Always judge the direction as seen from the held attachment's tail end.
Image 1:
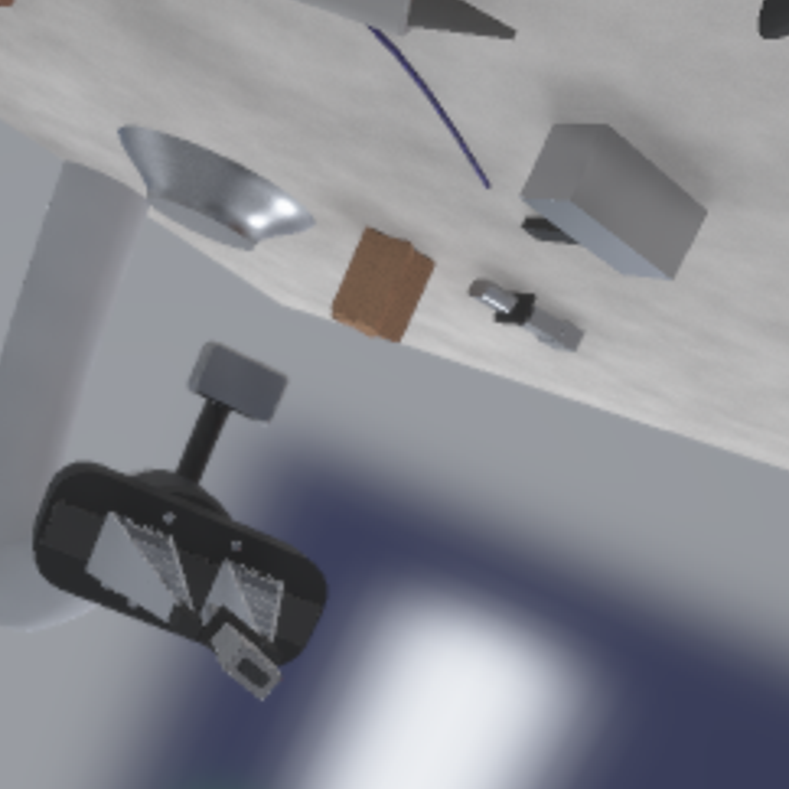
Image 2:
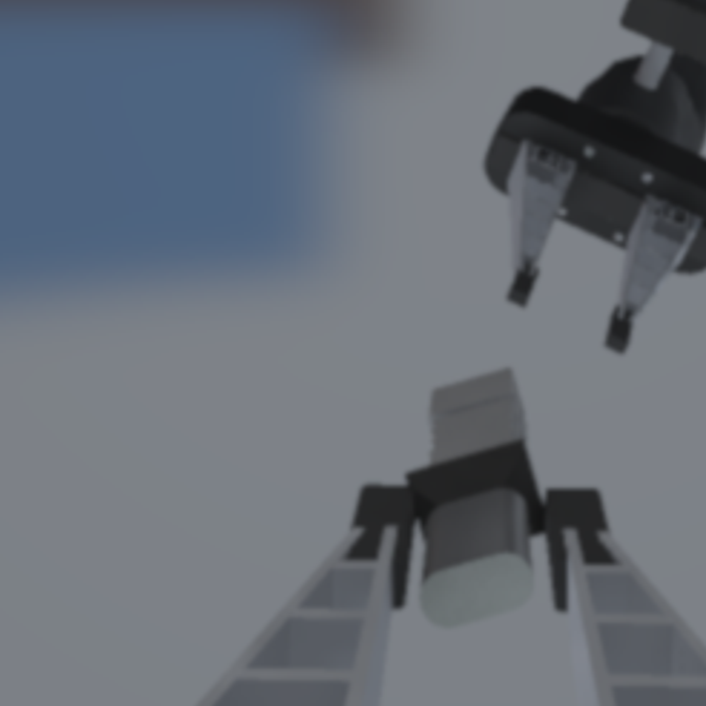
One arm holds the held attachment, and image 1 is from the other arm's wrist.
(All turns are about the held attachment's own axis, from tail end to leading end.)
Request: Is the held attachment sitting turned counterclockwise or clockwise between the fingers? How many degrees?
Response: 17.1° counterclockwise
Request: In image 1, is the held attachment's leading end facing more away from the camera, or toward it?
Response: Toward
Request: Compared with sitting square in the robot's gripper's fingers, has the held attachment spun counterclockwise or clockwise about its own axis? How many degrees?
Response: 17.1° counterclockwise
